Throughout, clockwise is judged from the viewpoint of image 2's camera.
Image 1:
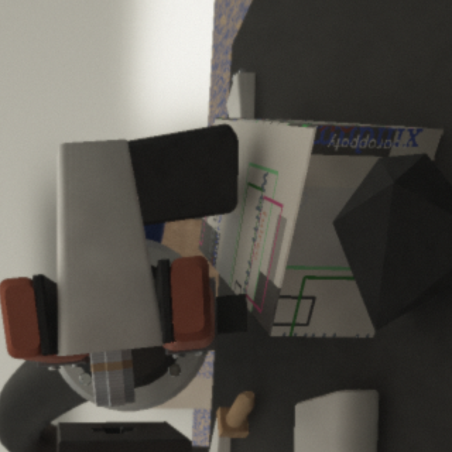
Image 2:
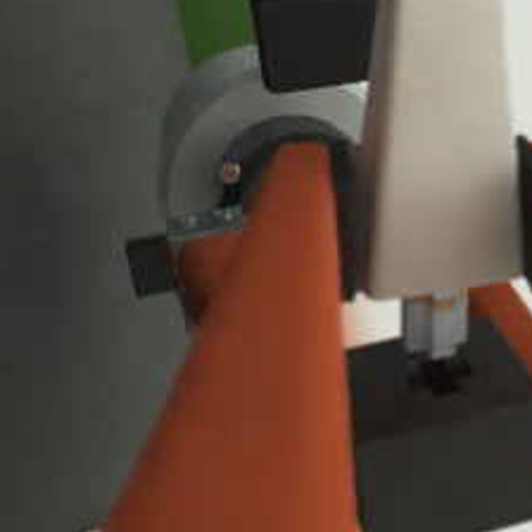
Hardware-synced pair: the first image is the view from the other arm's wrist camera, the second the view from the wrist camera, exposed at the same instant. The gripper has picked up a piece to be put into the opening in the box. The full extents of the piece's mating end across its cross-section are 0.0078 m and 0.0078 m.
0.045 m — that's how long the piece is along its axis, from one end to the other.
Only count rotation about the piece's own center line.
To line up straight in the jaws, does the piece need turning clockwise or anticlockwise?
clockwise
